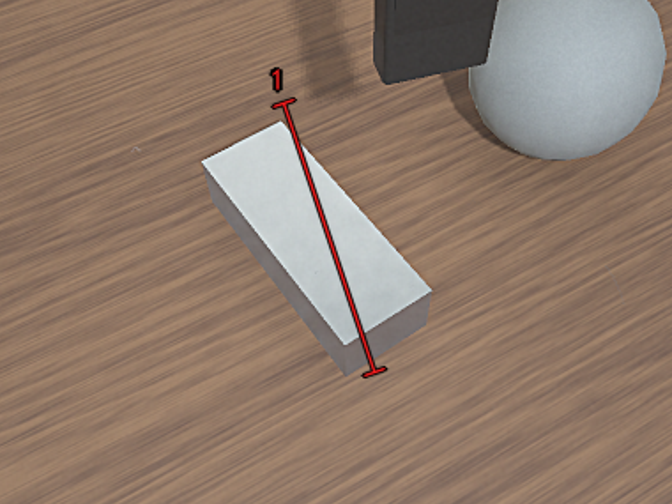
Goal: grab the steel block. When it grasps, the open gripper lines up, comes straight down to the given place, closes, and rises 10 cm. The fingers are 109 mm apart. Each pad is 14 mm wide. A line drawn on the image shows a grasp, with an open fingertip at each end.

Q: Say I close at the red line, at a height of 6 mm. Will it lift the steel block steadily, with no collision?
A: Yes
